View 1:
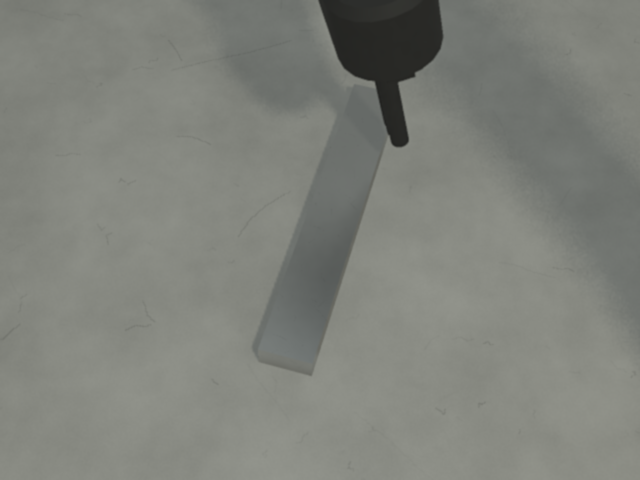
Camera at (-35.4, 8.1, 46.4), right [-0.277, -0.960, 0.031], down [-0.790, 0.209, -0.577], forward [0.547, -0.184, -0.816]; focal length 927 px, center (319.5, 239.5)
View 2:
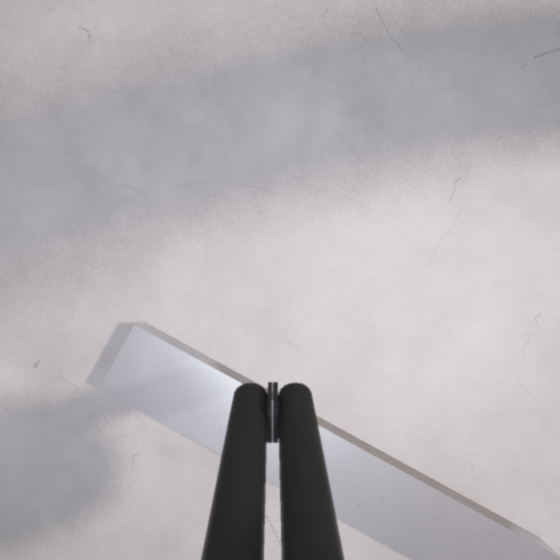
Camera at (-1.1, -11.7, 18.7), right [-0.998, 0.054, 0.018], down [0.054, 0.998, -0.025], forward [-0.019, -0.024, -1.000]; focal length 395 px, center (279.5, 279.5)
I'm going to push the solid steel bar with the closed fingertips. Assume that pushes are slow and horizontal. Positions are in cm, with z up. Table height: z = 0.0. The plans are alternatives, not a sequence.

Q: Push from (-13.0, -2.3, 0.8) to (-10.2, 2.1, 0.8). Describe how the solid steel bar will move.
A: It slides, and turns clockwise by about 15° (seen from above).

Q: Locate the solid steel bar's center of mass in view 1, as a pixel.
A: (335, 215)

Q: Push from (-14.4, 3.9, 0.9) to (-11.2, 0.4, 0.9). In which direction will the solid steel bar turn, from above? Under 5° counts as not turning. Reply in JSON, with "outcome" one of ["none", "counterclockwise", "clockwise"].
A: {"outcome": "none"}

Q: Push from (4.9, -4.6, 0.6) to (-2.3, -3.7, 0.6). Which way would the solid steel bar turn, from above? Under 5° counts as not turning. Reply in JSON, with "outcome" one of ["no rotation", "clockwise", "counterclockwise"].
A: {"outcome": "clockwise"}

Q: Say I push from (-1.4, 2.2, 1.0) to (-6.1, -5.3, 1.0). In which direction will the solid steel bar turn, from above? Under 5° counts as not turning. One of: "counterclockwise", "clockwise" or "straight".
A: counterclockwise

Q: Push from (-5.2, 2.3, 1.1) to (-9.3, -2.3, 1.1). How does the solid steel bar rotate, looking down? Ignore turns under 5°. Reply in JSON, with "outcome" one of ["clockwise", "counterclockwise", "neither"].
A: {"outcome": "counterclockwise"}

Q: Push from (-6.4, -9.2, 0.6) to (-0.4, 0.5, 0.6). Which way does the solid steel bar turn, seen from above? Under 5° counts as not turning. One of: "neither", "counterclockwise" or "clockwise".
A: counterclockwise

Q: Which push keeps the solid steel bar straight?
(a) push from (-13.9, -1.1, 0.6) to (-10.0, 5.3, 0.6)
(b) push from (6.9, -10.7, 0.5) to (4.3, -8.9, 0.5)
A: (b)

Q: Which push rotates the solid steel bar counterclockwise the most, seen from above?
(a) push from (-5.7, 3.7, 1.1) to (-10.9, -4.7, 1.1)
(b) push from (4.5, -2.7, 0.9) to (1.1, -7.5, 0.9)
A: (a)

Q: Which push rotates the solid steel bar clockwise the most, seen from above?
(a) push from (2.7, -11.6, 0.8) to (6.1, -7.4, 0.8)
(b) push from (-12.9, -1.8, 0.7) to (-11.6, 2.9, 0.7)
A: (b)
